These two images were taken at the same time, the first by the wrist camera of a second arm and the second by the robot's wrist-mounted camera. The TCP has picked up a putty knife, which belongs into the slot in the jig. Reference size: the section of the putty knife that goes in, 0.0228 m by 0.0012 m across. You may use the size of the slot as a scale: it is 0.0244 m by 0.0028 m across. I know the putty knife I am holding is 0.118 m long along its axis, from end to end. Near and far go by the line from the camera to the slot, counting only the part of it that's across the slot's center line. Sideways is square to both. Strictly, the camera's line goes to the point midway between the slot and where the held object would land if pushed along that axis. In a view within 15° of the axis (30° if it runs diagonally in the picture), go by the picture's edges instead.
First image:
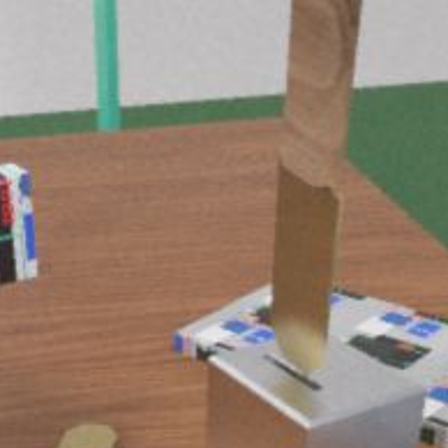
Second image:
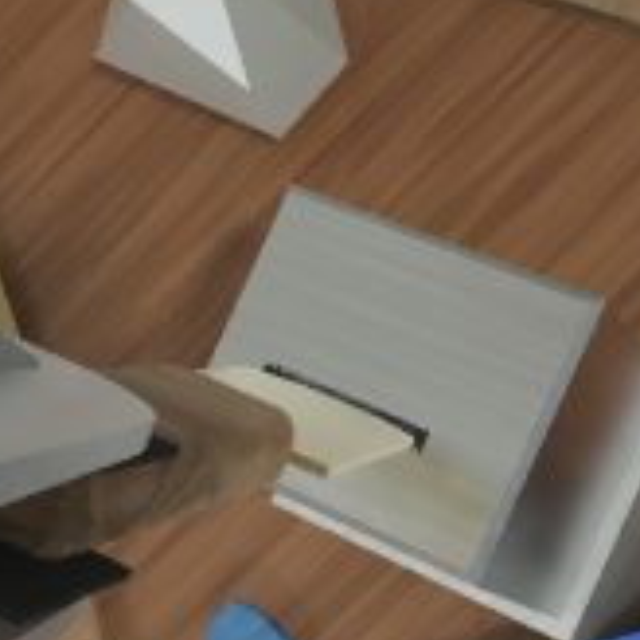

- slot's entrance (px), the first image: (291, 371)
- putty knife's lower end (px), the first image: (294, 365)
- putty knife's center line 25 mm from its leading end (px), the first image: (300, 293)
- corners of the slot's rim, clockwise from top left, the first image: (261, 355), (269, 353), (323, 387), (315, 390)
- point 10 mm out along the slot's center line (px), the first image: (294, 338)
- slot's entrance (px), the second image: (340, 405)
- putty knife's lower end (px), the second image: (340, 403)
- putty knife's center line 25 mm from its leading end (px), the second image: (298, 411)
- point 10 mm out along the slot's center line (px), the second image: (315, 390)
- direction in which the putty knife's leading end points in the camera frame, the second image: [0.33, 0.00, 0.94]
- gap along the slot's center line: 2 mm
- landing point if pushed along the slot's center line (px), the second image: (346, 407)
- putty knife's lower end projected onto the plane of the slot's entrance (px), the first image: (293, 372)

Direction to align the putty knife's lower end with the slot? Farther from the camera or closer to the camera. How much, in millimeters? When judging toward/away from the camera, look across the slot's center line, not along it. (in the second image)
1 mm farther

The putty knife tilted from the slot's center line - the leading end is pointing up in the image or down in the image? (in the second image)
up

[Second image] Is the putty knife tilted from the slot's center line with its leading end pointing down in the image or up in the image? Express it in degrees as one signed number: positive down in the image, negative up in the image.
-8

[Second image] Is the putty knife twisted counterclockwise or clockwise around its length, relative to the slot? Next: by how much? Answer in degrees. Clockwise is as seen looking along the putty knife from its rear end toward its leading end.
0 degrees

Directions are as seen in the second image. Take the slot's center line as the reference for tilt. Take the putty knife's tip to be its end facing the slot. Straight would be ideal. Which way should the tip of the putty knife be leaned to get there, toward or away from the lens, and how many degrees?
Toward the lens, 13°

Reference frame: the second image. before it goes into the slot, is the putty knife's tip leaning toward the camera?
no

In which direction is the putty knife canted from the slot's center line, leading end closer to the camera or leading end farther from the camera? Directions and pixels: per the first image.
farther
